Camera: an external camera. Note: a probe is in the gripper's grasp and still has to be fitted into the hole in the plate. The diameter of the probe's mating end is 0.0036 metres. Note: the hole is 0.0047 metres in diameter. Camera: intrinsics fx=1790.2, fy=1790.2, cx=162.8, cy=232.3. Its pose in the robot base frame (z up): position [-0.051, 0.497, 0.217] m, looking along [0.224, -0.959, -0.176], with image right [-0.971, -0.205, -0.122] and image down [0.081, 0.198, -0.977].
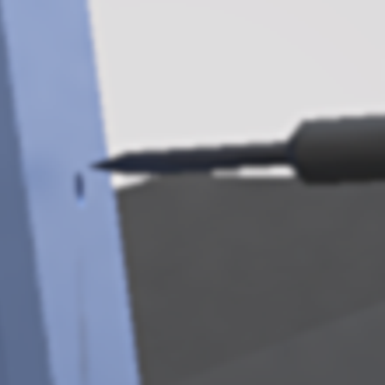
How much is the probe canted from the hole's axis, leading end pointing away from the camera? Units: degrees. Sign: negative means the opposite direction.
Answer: 8
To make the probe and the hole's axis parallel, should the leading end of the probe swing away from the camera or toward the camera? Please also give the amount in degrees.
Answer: Toward, 8 deg
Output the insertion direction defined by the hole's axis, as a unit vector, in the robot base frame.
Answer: [1.00, 0.00, 0.00]
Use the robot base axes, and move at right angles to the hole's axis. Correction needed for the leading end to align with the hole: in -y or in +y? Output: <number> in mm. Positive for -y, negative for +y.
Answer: 1.9
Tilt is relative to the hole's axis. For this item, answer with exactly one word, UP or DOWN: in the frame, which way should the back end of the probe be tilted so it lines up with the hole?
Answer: UP
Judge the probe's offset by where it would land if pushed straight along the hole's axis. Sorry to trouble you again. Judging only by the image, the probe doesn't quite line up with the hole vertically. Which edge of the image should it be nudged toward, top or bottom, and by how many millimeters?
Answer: Bottom, 2.9 mm
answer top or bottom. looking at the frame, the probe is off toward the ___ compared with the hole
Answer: top
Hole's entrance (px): (80, 188)
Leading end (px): (90, 166)
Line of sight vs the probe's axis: 67 deg
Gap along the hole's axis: 2.4 mm
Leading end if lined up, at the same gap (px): (97, 187)
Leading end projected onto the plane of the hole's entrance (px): (73, 168)
